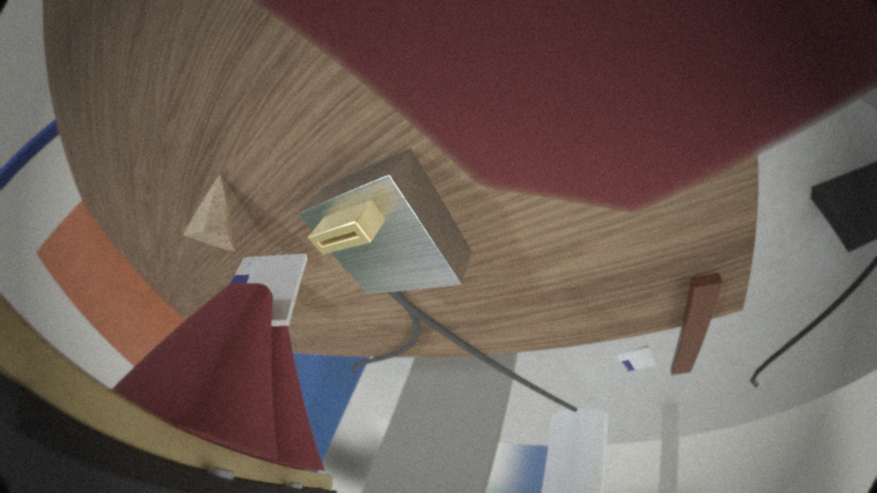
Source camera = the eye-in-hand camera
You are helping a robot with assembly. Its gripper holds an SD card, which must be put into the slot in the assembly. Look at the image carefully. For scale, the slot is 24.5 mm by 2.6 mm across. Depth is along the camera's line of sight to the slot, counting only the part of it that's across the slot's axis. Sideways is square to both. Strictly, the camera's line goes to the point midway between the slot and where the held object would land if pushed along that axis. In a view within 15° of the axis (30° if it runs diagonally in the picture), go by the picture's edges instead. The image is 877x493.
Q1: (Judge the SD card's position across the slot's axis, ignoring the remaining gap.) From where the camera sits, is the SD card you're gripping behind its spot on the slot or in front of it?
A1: In front

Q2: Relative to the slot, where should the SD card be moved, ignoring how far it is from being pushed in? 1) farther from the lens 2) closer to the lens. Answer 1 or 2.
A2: 1

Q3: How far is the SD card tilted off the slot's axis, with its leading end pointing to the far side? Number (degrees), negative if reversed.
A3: 28

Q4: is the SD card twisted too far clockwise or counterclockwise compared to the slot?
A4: clockwise

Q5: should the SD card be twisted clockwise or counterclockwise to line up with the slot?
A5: counterclockwise

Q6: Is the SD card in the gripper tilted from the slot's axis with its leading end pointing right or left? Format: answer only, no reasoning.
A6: Left

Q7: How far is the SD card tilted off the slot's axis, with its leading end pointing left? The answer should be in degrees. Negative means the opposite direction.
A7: 11

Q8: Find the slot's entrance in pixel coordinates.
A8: (336, 239)

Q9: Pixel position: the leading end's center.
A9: (274, 257)

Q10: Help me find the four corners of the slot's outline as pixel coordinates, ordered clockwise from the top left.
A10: (317, 242), (354, 231), (358, 236), (321, 246)

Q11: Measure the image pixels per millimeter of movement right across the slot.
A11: 2.4

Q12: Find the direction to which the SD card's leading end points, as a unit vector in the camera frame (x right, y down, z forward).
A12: [-0.18, -0.52, 0.84]

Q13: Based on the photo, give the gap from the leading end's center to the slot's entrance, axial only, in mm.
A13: 25.7

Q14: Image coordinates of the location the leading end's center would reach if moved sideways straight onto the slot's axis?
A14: (303, 287)

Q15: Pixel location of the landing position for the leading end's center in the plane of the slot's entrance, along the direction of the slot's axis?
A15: (313, 211)
